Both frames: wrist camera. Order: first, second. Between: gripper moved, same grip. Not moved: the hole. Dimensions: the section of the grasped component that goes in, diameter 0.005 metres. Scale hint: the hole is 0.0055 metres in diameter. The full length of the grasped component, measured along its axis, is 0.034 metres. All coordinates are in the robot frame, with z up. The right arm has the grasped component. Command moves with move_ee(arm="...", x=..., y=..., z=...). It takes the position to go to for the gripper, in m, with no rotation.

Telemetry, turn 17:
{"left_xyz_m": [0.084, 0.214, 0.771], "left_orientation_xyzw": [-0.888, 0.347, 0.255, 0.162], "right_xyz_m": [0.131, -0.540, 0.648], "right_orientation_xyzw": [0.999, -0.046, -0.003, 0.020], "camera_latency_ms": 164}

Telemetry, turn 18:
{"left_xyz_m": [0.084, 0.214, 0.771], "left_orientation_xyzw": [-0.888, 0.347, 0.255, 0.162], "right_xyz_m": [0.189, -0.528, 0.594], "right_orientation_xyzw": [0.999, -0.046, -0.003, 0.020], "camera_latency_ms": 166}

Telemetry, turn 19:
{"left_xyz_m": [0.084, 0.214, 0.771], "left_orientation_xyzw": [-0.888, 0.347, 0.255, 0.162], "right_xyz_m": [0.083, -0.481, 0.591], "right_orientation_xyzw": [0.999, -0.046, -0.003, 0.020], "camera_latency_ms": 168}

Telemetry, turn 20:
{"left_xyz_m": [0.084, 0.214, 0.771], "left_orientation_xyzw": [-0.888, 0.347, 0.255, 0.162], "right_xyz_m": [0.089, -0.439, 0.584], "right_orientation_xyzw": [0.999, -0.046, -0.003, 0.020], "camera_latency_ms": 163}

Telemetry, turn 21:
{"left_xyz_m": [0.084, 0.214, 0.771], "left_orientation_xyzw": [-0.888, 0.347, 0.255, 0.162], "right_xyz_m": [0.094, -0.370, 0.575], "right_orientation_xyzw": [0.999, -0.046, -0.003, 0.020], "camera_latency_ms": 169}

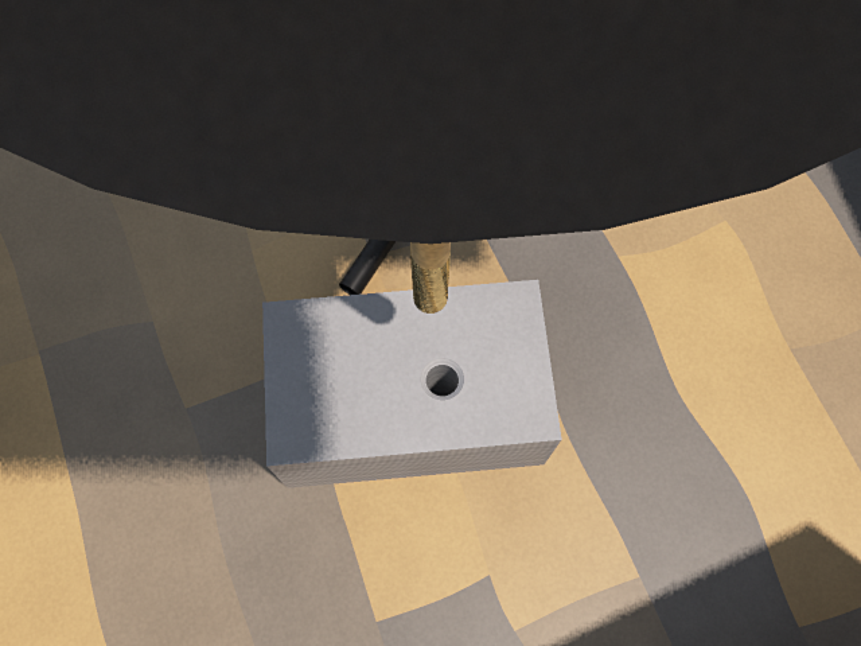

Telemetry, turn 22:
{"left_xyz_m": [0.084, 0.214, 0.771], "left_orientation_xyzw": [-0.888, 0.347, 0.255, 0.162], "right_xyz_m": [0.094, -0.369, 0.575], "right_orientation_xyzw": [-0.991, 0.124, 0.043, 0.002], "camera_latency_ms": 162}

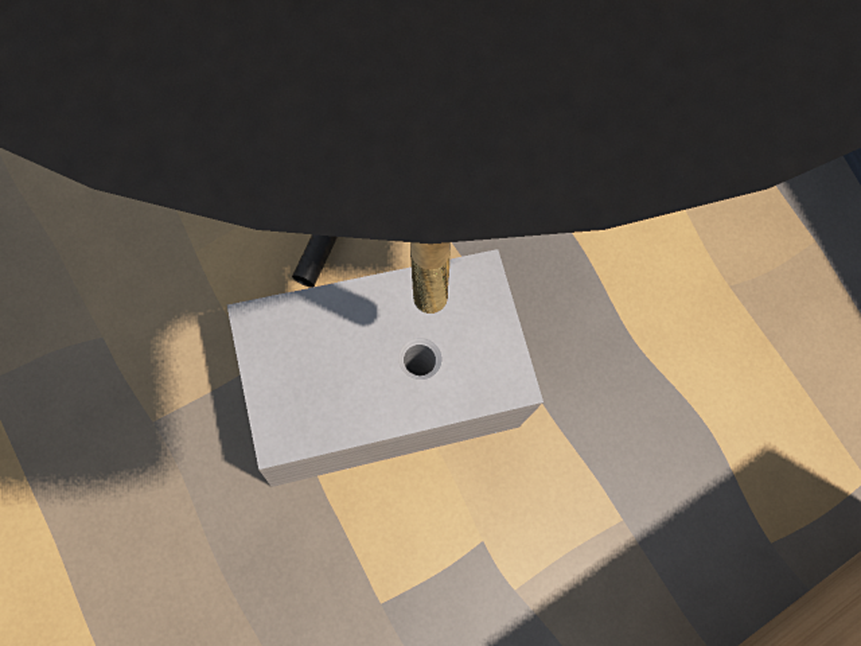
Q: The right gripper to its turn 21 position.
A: move_ee(arm="right", x=0.094, y=-0.370, z=0.575)

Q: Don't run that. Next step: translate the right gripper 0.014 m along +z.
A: move_ee(arm="right", x=0.094, y=-0.369, z=0.589)
